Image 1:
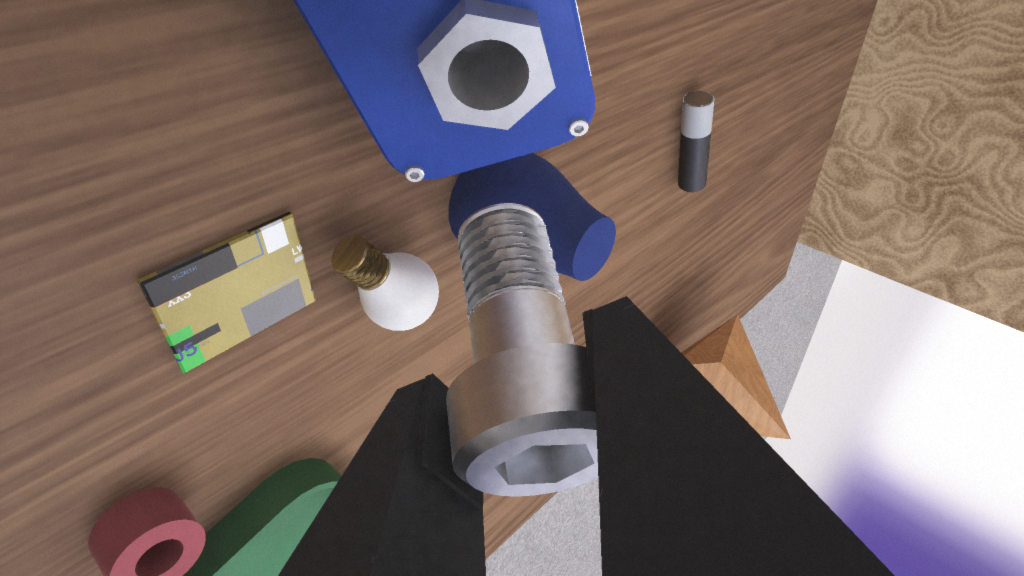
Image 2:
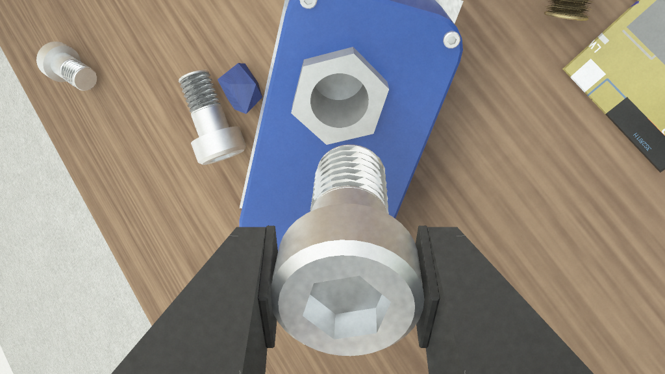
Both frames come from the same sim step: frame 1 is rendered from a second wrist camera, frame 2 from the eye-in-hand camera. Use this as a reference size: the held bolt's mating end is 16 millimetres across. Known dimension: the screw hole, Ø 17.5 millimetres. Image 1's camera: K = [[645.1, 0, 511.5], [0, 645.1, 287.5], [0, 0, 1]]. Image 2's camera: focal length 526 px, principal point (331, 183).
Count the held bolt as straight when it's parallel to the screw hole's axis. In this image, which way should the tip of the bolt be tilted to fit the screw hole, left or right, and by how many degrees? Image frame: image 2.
Left, 3 degrees
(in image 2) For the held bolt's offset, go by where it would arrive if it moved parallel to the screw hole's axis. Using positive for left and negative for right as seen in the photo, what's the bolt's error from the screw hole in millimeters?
-1.9 mm
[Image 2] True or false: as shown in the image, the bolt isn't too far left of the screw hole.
True
